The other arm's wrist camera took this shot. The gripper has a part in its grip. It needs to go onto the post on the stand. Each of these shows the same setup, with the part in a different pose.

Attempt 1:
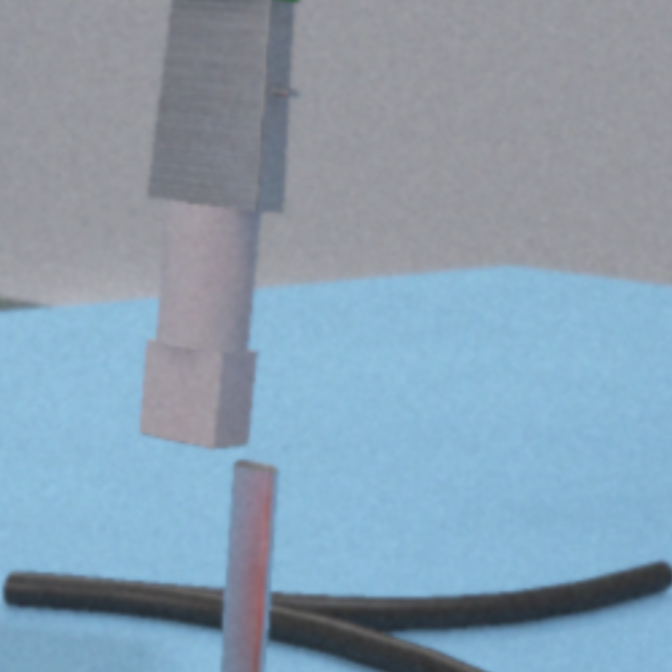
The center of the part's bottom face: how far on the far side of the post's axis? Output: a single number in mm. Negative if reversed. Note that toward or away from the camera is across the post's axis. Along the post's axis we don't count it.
5
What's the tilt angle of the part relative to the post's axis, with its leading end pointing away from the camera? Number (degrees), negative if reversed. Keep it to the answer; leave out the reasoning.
-2
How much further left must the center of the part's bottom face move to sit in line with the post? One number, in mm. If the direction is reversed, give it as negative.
-7
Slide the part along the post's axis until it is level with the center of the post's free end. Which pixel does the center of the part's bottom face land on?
(193, 450)

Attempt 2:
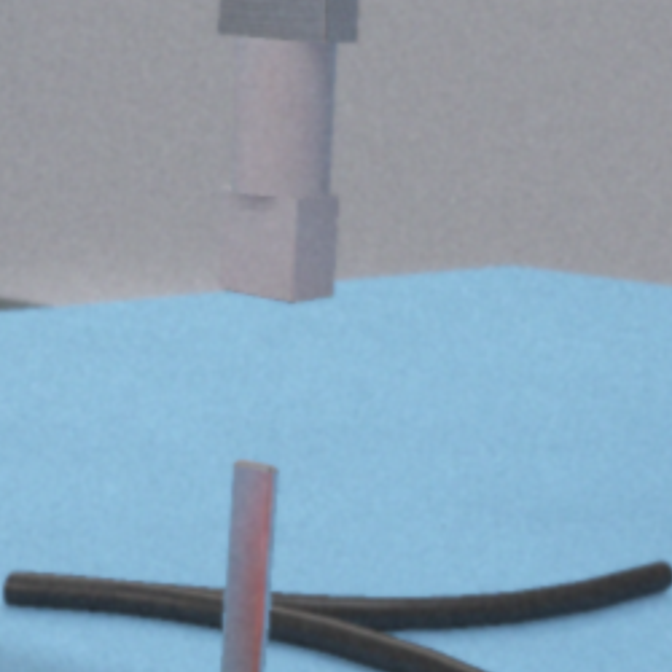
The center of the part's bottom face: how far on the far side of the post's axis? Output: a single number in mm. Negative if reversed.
-1
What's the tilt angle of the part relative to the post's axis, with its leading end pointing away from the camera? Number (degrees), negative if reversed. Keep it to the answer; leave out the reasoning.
3
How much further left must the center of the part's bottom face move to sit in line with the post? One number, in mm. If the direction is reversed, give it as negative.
1
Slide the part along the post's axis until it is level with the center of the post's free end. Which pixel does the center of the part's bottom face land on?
(264, 465)

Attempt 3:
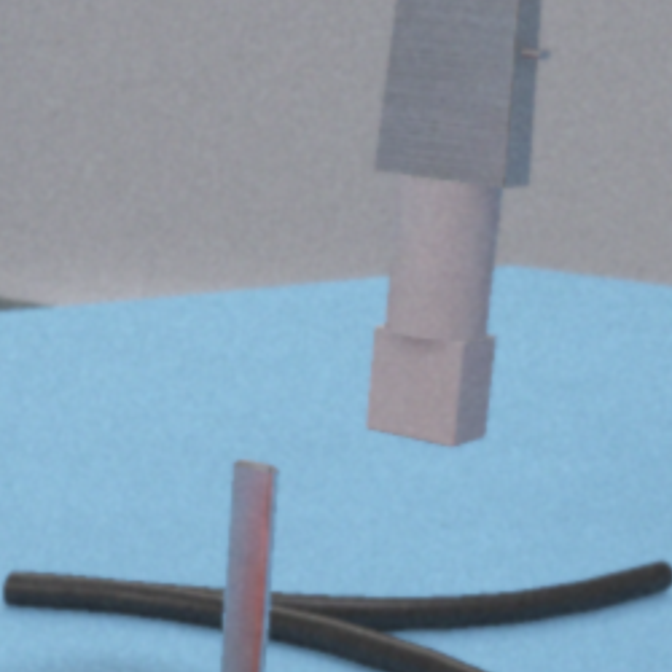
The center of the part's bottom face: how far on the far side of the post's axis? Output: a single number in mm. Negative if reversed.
-11
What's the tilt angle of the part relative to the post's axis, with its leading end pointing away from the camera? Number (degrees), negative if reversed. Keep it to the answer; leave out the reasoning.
2
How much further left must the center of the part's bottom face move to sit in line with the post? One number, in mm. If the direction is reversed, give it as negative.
17
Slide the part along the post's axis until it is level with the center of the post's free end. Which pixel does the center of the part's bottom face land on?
(419, 496)

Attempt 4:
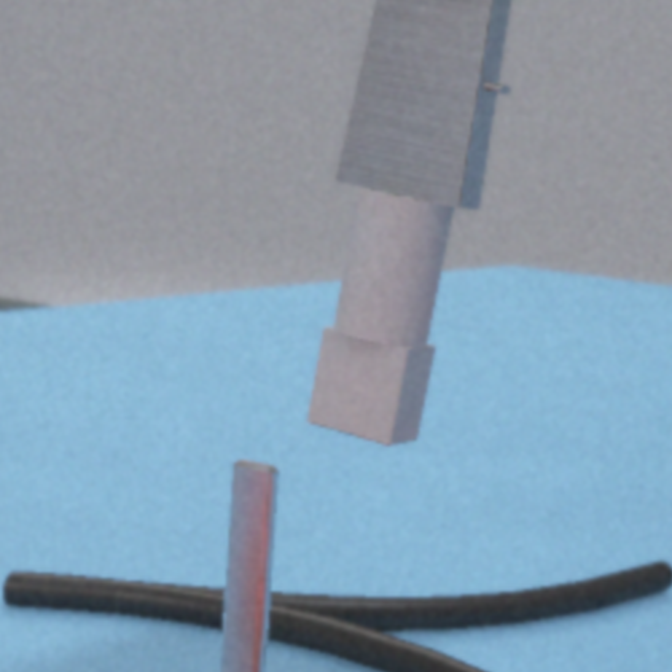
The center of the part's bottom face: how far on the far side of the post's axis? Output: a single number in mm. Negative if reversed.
2
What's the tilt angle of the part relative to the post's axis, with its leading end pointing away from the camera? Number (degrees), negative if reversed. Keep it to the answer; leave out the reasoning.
0
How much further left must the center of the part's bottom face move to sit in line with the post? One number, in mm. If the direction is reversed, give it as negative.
11
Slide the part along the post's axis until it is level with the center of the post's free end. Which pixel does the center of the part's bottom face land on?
(358, 467)
